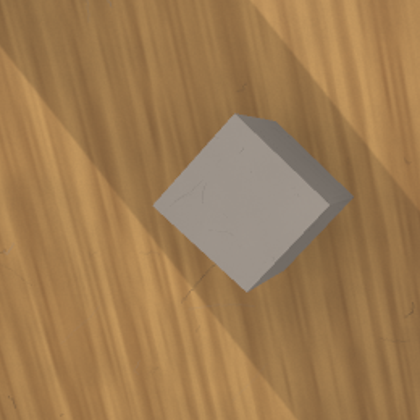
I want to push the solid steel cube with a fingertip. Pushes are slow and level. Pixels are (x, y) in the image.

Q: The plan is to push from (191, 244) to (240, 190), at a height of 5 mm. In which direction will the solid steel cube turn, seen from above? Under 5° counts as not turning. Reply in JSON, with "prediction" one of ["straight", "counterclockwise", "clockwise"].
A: {"prediction": "clockwise"}
